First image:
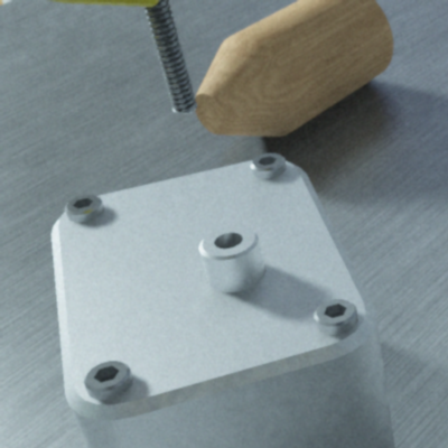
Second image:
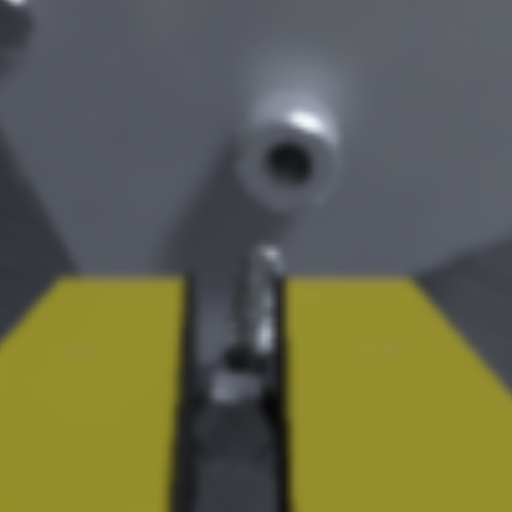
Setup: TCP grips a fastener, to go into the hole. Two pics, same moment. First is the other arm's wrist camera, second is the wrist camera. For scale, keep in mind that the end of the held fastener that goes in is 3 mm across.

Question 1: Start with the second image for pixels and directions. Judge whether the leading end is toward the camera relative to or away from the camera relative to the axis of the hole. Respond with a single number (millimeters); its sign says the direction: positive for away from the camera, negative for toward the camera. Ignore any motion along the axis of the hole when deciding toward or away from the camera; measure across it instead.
-0.6
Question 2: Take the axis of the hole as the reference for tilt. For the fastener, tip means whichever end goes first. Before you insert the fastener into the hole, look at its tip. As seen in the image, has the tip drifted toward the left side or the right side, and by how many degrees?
The right side, 4 degrees
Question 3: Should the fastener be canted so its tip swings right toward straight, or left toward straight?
Left
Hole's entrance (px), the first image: x=228, y=240
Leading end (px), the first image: x=185, y=108
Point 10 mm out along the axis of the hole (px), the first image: x=213, y=177
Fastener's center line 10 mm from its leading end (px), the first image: x=164, y=32
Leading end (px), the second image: x=261, y=266
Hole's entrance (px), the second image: x=288, y=165
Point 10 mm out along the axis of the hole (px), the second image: x=289, y=214
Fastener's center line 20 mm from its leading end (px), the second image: x=238, y=401
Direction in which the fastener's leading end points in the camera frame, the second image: [0.07, -0.41, 0.91]
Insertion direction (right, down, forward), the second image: [0.00, -0.41, 0.91]
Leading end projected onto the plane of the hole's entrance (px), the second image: x=260, y=158
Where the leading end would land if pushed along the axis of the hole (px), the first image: x=220, y=249
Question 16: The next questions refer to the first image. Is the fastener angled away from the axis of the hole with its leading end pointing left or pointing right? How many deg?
Right, 1°
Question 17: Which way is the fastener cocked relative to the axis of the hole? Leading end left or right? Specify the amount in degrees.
Right, 1°
